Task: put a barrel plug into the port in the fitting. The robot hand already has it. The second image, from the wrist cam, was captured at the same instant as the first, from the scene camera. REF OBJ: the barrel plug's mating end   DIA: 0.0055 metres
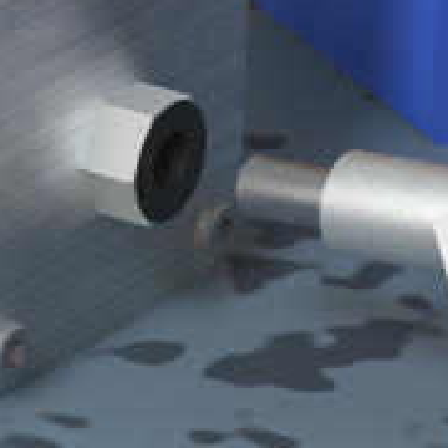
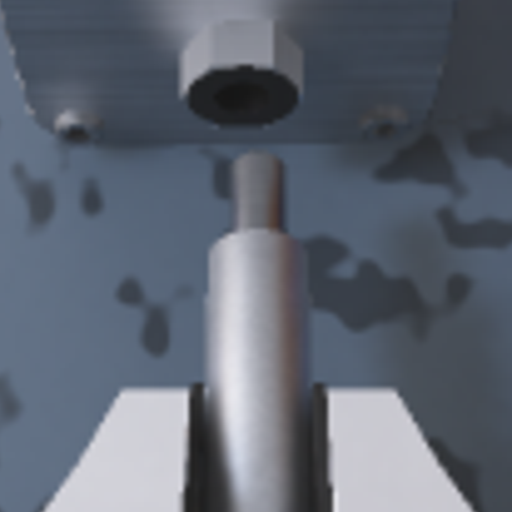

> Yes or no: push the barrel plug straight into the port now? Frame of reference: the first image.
No. Tilt the barrel plug's back end 5° toward the bottom of the picture and 4° away from the viewer, pivoting on its tip. Move the barrel plug 1.7 mm toward the viewer. Then guide it straight in.
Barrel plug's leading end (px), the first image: (245, 184)
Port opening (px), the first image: (171, 161)
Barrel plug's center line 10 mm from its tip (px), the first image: (339, 201)
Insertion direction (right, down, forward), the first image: [-0.80, -0.27, 0.54]
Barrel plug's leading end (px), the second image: (258, 162)
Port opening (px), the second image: (242, 97)
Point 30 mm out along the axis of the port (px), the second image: (246, 376)
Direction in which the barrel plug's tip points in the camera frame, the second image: [0.00, -0.81, 0.58]
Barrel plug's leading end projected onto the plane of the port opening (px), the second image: (257, 102)
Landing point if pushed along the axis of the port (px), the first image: (179, 165)

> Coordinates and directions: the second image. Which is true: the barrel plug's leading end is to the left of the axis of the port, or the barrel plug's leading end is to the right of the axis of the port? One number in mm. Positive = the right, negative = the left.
1.5

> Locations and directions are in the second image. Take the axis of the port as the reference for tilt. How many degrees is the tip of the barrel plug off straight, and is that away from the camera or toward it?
6°, away from the camera

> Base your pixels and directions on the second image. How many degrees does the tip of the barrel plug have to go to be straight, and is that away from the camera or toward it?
6°, toward the camera
